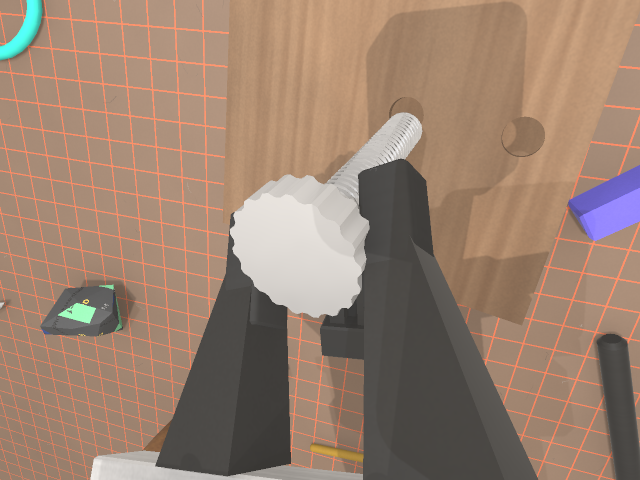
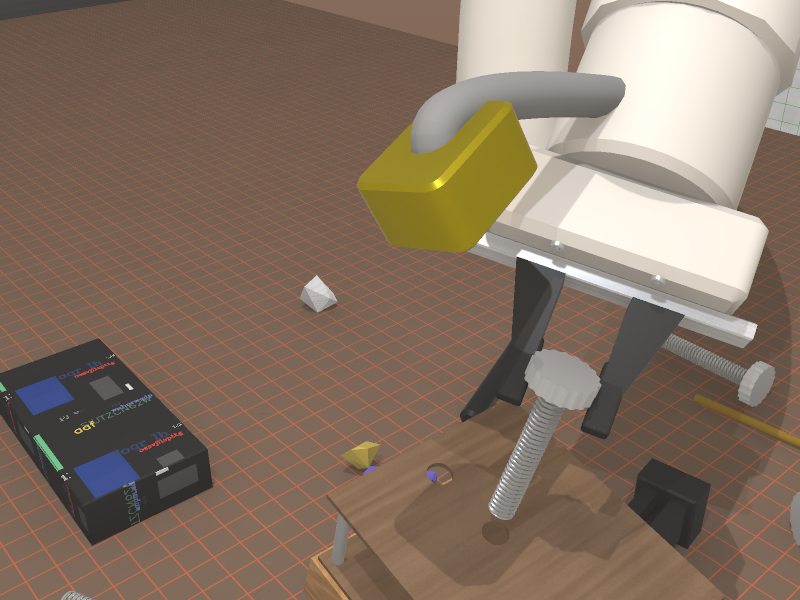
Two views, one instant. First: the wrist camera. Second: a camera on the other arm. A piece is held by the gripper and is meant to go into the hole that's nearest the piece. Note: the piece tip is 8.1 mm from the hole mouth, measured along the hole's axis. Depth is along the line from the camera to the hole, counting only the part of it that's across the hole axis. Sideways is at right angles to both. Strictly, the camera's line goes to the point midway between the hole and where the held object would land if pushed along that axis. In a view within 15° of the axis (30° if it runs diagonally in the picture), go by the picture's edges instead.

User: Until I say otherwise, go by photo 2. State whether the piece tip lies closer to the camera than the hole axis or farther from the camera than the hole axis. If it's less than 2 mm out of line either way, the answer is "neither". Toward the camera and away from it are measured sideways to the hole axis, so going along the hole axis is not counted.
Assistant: farther

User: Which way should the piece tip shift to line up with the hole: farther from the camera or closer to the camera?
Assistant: closer

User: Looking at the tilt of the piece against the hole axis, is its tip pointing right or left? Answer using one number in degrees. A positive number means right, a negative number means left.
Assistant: -4.7

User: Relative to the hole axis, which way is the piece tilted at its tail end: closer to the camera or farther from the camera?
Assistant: farther

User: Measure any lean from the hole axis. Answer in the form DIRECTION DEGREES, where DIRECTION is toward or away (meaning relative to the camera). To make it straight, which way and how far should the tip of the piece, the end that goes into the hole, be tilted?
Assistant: away 12.8

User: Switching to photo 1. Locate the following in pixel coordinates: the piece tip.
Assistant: [404, 129]

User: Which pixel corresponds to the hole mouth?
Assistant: [405, 115]

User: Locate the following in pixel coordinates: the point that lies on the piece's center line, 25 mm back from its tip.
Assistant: [372, 166]

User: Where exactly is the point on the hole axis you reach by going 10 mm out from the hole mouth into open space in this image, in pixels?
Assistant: [395, 118]

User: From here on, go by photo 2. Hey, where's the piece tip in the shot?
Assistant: [500, 510]

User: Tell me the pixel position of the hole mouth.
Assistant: [495, 532]

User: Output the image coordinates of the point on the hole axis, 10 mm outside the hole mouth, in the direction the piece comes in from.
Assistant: [501, 516]

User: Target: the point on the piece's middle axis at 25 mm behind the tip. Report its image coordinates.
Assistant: [525, 458]

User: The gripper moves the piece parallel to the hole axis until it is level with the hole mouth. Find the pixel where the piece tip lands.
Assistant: [496, 524]

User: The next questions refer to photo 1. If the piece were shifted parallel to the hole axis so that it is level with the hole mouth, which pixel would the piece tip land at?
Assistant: [413, 126]

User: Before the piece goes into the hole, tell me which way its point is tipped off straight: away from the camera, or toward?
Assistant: Toward
